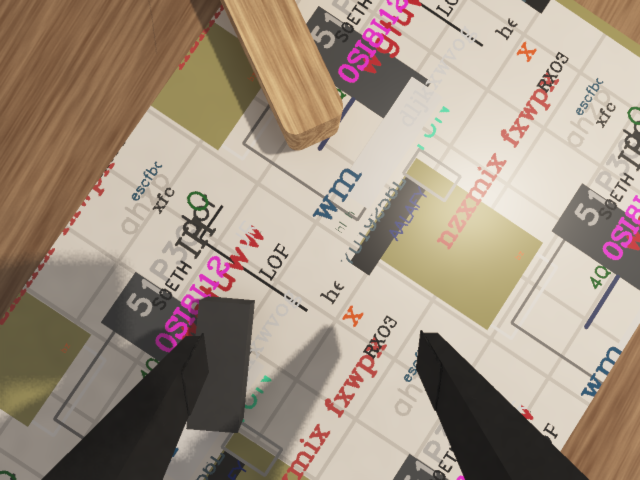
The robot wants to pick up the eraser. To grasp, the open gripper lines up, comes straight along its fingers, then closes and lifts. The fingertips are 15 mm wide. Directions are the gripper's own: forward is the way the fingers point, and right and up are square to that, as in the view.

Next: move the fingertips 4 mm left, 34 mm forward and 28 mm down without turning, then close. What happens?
A finger hits the eraser on the way in.
